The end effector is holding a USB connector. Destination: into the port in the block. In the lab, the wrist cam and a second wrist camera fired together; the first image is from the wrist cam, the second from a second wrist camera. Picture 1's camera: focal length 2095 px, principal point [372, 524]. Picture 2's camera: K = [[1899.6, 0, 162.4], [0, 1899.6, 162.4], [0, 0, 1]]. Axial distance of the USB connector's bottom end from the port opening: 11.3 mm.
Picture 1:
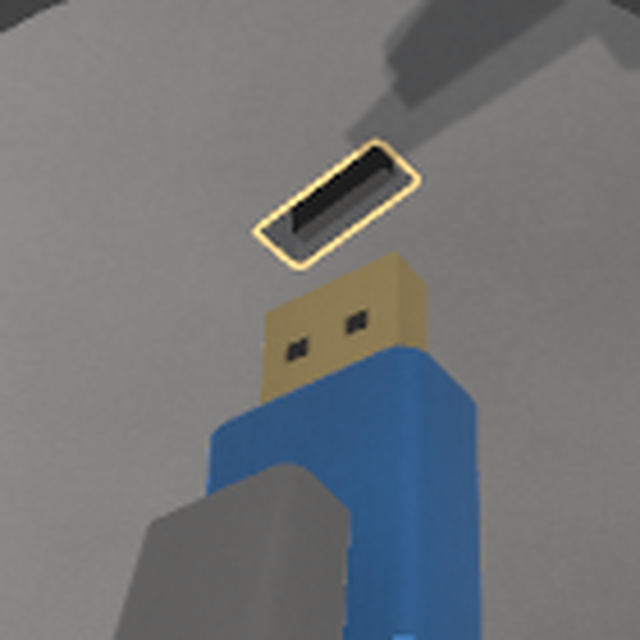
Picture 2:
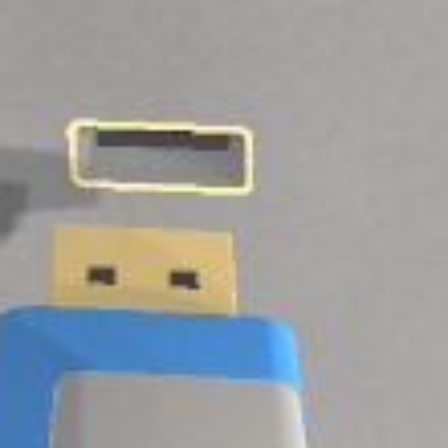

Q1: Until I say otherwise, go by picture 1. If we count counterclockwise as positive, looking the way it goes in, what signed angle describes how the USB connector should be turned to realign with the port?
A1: 6°
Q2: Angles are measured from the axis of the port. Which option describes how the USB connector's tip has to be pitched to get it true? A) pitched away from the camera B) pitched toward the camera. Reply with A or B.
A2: A
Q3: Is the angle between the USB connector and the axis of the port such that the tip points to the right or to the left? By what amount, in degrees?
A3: right, 5°
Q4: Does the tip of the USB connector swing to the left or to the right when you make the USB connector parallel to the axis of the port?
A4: left
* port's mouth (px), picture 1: [336, 205]
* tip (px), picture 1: [346, 297]
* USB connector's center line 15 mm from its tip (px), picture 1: [341, 451]
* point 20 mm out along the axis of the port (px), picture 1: [353, 375]
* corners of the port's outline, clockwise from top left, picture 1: [258, 231], [376, 143], [416, 180], [299, 265]
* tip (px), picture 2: [140, 253]
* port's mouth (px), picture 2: [160, 157]
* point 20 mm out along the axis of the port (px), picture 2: [122, 336]
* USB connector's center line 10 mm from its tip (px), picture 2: [140, 346]
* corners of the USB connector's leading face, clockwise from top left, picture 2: [52, 221], [231, 230], [225, 283], [49, 275]
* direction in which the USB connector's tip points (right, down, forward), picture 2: [-0.01, -0.55, 0.83]
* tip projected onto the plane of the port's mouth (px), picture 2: [160, 157]
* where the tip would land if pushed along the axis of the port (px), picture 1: [337, 205]
